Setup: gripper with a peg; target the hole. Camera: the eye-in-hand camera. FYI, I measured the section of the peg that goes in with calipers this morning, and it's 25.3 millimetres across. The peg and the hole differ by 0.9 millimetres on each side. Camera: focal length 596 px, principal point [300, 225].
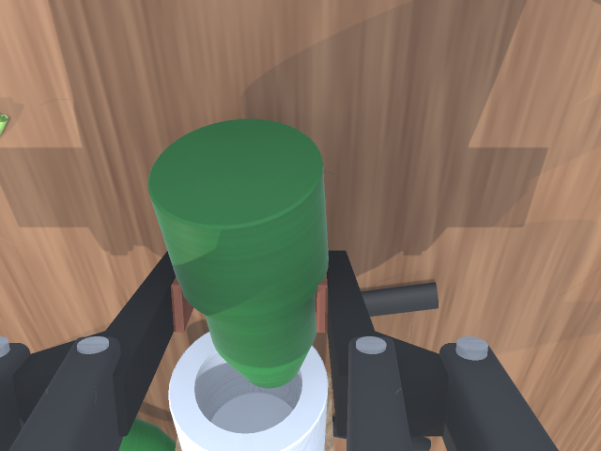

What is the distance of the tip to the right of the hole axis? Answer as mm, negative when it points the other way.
6.2

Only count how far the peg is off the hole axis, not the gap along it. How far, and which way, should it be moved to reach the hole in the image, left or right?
6.2 mm left

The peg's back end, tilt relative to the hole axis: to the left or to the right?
left

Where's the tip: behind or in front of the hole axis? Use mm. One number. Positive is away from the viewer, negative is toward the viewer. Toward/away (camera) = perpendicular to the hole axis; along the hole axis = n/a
3.5

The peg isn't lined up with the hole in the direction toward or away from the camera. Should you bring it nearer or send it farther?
Nearer
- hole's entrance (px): [248, 382]
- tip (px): [271, 361]
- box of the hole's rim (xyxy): [194, 338, 301, 433]
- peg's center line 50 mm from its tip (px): [244, 217]
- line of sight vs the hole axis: 32 degrees
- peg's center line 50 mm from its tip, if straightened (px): [262, 216]
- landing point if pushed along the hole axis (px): [271, 368]
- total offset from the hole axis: 7.1 mm
